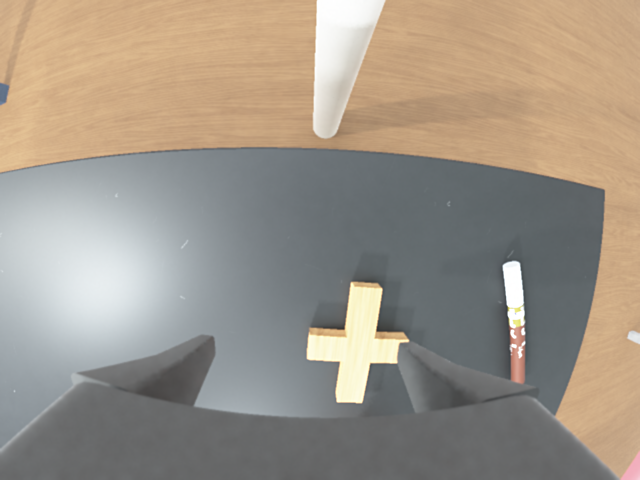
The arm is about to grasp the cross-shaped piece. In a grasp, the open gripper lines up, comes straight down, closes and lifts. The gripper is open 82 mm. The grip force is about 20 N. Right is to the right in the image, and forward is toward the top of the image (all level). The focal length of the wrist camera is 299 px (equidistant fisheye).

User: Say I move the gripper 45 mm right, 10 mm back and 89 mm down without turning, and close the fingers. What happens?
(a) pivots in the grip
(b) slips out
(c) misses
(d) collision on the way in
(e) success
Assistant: c

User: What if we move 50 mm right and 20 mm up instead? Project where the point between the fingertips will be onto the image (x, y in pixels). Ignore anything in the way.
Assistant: (433, 368)

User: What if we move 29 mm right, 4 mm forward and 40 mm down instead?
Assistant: (358, 310)

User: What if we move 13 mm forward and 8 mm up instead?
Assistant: (304, 333)

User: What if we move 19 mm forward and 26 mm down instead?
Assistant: (306, 293)
